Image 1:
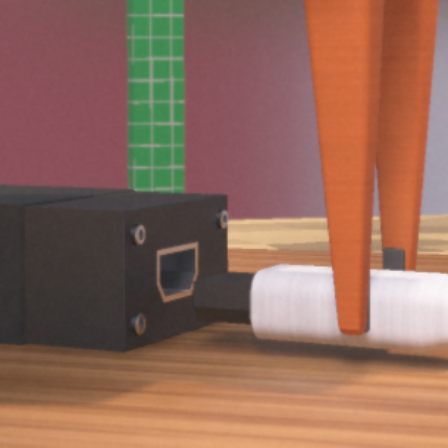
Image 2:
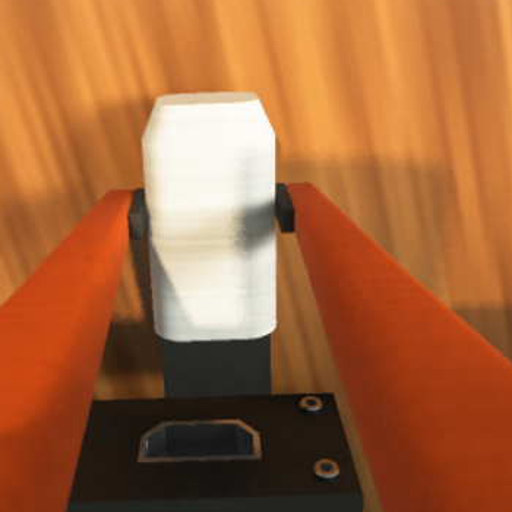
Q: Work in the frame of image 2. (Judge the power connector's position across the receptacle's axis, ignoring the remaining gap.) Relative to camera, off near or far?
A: Far
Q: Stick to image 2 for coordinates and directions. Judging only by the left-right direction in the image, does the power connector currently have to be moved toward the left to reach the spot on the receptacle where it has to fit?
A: Yes
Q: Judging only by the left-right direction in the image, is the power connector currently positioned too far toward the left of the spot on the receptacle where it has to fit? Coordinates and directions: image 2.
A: No
